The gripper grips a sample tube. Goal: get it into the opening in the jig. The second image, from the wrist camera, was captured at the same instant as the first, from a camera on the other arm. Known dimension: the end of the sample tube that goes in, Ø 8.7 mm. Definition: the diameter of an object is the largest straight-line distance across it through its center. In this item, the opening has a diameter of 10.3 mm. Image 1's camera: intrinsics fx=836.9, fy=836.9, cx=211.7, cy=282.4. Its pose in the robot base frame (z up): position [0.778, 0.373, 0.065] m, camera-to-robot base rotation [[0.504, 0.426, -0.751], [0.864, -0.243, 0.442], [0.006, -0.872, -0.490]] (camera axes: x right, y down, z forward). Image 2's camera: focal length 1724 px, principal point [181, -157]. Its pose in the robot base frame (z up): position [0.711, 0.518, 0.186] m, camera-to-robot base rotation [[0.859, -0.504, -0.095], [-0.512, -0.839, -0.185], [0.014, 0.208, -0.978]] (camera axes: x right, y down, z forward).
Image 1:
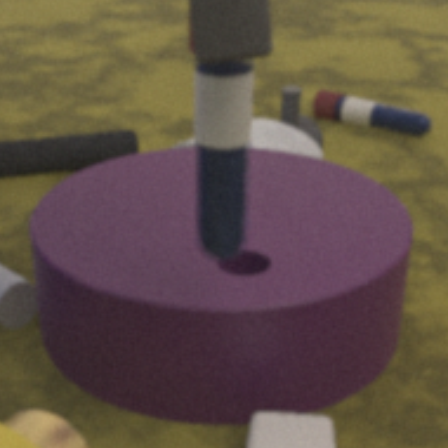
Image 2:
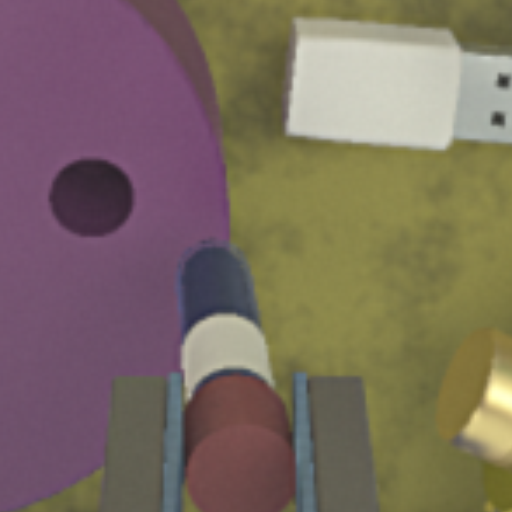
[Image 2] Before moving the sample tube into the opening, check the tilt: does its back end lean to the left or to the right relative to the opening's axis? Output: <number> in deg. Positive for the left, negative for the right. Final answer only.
-2
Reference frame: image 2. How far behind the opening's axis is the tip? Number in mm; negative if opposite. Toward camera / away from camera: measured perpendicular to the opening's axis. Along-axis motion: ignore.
4.2
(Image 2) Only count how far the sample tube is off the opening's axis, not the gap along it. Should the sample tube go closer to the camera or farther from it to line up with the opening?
Closer
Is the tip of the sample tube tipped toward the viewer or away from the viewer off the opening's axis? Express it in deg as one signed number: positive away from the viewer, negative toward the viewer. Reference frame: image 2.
0
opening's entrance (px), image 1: [244, 262]
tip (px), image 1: [221, 258]
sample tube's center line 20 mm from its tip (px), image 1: [222, 148]
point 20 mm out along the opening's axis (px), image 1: [246, 162]
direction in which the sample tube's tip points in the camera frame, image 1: [-0.01, 0.85, 0.52]
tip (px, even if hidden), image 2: [211, 260]
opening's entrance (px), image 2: [92, 198]
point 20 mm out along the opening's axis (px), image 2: [85, 272]
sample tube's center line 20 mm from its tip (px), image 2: [223, 344]
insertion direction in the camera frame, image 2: [-0.01, -0.21, 0.98]
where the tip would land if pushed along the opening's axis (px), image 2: [208, 230]
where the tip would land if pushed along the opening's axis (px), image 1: [220, 300]
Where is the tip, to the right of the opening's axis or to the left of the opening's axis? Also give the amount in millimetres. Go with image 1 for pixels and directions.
4.1 mm left
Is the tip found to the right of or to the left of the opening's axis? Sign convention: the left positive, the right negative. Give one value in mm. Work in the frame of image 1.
4.1
